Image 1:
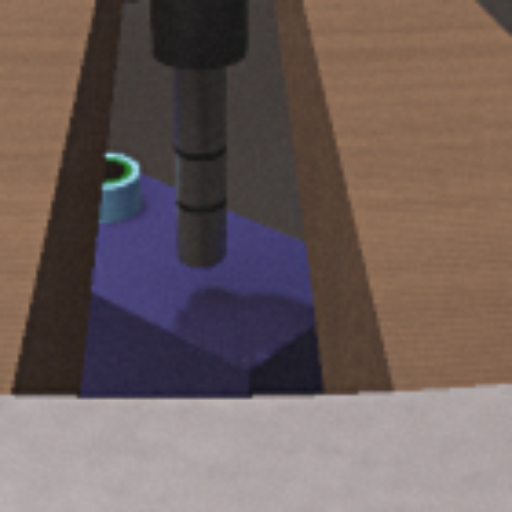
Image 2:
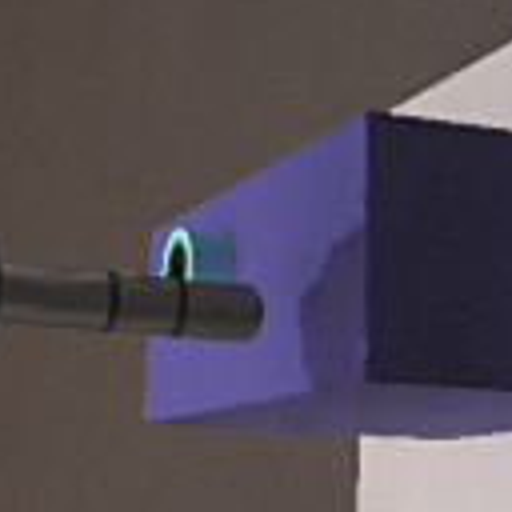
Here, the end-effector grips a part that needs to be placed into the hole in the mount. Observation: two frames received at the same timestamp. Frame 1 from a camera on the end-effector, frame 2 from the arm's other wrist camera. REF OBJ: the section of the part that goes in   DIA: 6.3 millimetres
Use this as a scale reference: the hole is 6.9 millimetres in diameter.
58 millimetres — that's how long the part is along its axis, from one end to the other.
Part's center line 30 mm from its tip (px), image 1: (199, 50)
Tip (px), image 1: (201, 260)
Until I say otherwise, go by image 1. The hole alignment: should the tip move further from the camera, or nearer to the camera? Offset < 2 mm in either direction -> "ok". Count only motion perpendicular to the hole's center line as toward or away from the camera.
Further
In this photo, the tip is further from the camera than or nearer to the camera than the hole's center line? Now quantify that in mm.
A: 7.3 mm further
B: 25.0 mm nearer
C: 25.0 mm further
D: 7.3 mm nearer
B
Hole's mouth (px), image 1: (103, 170)
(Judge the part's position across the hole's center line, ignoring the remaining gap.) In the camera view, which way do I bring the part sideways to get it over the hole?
To the left
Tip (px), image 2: (255, 314)
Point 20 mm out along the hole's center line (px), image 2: (22, 256)
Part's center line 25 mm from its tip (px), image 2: (32, 294)
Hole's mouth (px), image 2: (176, 270)
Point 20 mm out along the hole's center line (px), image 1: (98, 45)
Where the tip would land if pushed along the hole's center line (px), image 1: (201, 261)
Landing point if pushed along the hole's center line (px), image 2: (256, 314)
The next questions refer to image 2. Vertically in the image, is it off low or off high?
Low
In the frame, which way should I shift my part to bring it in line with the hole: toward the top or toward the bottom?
top
